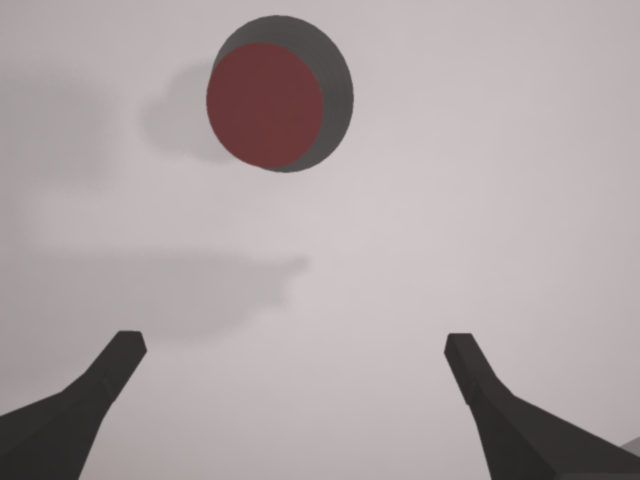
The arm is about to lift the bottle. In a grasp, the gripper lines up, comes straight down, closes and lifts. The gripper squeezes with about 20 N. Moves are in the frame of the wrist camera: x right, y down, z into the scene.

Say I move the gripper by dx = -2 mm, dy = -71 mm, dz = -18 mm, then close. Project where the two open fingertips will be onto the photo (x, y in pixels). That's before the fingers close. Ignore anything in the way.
[106, 125] and [459, 125]

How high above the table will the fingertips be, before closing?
98 mm

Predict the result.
It's held firmly, and lifts cleanly.

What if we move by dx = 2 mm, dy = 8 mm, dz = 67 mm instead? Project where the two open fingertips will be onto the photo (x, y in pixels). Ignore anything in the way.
[212, 318] and [403, 319]

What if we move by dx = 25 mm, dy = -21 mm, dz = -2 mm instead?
[213, 283] and [518, 285]

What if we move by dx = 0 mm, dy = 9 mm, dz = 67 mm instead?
[209, 320] and [398, 321]

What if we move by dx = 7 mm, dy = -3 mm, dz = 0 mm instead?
[163, 332] and [463, 333]
